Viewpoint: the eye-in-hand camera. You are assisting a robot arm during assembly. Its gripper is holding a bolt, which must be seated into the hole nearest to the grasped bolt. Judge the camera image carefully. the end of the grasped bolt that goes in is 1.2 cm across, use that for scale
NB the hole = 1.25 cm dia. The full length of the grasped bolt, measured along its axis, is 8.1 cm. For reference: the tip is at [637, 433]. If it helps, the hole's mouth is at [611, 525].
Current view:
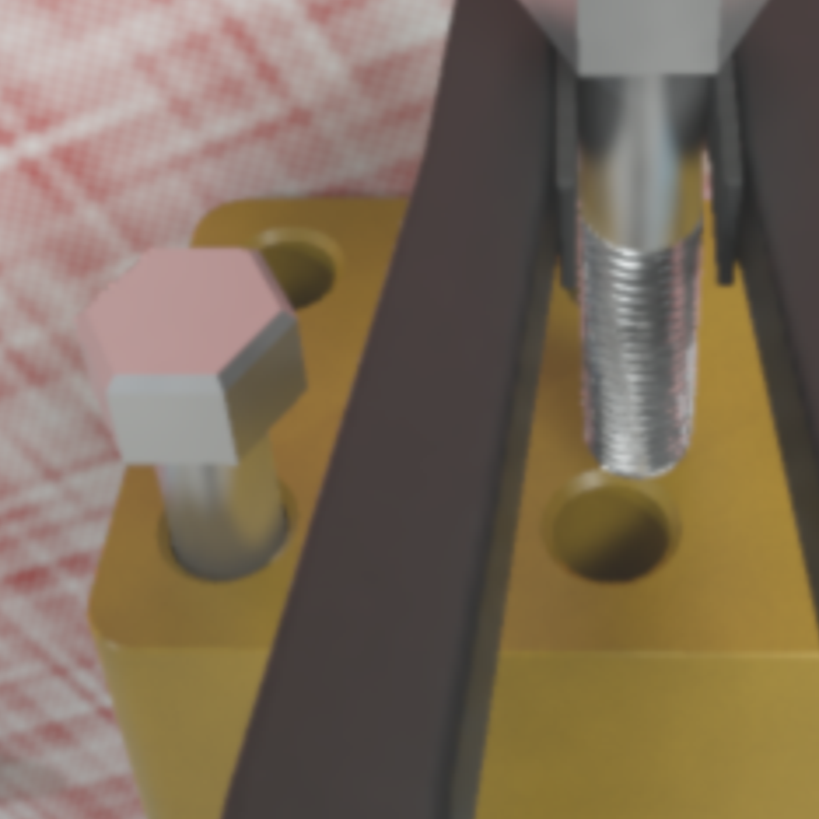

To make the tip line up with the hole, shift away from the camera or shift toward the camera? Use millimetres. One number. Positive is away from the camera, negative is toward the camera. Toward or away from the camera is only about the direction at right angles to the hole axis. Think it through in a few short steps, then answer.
Tip at [637, 433], hole at [611, 525]
Gap along the axis ≈ 1.1 mm
Pushed straight in, it lands at [637, 439]
Its miss has a component of 86.3 px away from the camera
Scale that way ≈ 7.5 px/mm
Offset = 86.3 / 7.5 = 11.5 mm
Answer: -11.5

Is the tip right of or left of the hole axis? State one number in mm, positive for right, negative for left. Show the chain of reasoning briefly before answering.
Tip at [637, 433], hole at [611, 525]
Gap along the axis ≈ 1.1 mm
Pushed straight in, it lands at [637, 439]
Its miss has a component of 26.9 px right
Scale that way ≈ 9.27 px/mm
Offset = 26.9 / 9.27 = 2.9 mm
Answer: +2.9

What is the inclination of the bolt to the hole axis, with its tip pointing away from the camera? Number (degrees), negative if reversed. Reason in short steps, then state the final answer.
If it were straight, the bolt would be seen about 40° from end-on
It's seen about 31° from end-on
Its rear end leans 40 - 31 = 9° toward the camera, so its tip points away from the camera
Answer: +9

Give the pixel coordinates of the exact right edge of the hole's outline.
[670, 525]

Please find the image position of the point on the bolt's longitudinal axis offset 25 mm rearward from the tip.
[639, 302]

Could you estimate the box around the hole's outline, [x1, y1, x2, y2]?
[552, 478, 670, 575]

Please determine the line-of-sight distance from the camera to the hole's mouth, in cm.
19.7 cm

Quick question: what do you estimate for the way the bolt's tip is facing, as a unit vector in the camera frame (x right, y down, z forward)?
[0.01, 0.70, 0.71]

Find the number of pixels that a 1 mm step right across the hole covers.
9.5
